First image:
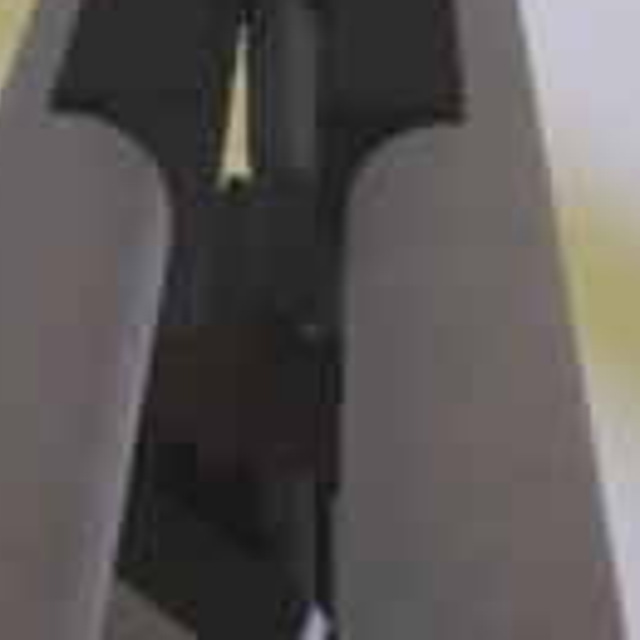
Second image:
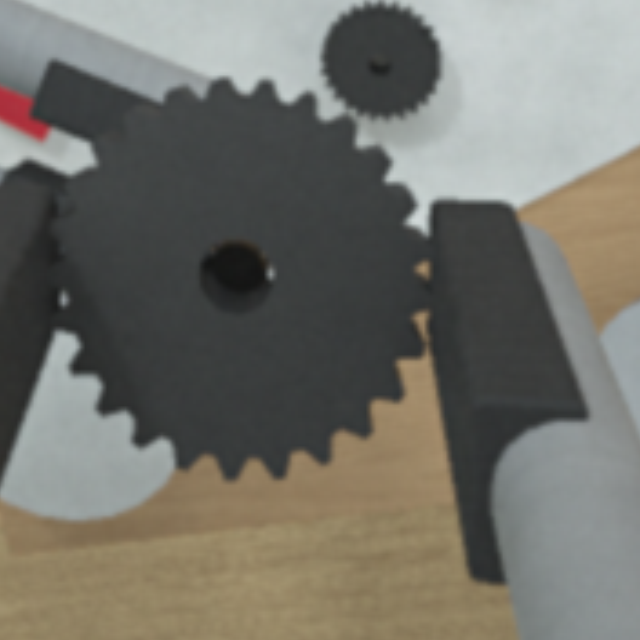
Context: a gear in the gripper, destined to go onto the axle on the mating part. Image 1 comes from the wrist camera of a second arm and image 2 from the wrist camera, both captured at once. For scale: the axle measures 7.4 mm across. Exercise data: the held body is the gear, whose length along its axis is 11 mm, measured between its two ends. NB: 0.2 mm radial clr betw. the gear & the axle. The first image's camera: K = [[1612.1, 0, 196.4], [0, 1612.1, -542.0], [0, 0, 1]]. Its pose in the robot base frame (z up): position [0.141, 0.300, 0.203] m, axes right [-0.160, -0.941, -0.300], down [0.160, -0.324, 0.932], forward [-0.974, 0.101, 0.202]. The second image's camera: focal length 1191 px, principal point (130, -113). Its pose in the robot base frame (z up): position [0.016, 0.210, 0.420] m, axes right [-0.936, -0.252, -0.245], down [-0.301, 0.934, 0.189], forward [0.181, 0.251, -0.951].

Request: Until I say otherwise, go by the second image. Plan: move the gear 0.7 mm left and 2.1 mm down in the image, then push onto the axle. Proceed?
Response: Yes. It's already straight, so go ahead.
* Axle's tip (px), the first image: (294, 292)
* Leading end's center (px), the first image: (320, 306)
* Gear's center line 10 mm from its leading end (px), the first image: (322, 410)
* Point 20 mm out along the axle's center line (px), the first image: (299, 498)
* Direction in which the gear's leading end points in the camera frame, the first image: [-0.03, -0.99, -0.16]
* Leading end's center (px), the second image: (241, 257)
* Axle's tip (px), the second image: (236, 274)
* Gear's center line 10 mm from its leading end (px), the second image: (236, 273)
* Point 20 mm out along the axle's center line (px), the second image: (224, 312)
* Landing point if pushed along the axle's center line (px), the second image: (242, 255)
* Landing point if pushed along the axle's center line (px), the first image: (320, 294)
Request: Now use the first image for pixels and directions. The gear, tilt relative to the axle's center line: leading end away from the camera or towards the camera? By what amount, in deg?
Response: 0.0°
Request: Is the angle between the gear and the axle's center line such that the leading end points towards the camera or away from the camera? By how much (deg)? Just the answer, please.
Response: 0.0°
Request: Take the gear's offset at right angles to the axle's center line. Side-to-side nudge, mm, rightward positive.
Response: -2.2 mm
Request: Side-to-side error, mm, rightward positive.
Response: 2.2 mm
